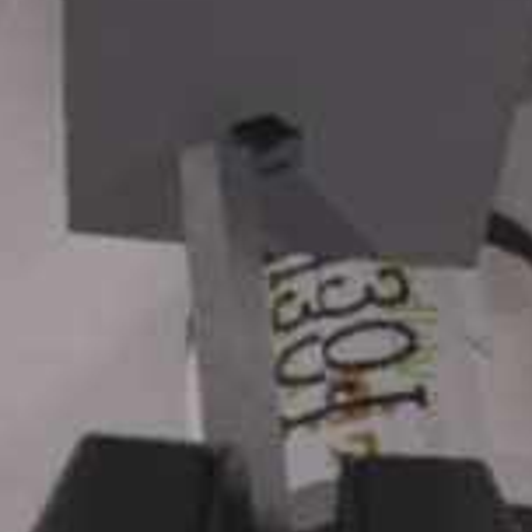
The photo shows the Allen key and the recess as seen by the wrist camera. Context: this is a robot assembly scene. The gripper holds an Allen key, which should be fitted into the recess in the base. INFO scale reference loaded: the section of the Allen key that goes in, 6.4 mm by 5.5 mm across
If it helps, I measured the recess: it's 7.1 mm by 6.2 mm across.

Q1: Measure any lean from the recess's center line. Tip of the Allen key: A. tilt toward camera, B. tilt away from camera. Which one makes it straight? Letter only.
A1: B
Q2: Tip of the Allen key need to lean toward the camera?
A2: No
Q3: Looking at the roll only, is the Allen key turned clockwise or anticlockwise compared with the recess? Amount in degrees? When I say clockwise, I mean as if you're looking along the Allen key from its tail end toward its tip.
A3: 2° anticlockwise
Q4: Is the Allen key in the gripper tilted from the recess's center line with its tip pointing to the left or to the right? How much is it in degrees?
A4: 10° left
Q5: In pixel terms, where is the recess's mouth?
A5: (265, 145)
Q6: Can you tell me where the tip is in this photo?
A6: (214, 157)
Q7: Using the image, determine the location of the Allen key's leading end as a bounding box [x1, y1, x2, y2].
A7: [179, 137, 249, 176]
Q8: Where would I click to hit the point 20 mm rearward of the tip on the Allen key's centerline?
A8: (236, 388)
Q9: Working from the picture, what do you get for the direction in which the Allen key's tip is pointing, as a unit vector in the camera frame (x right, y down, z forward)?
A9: [-0.12, -0.82, 0.56]
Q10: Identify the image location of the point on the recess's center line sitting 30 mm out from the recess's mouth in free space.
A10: (243, 443)
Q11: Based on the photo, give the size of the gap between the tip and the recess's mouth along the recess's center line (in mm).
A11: 2
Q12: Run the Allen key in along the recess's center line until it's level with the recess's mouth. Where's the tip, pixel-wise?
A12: (216, 141)
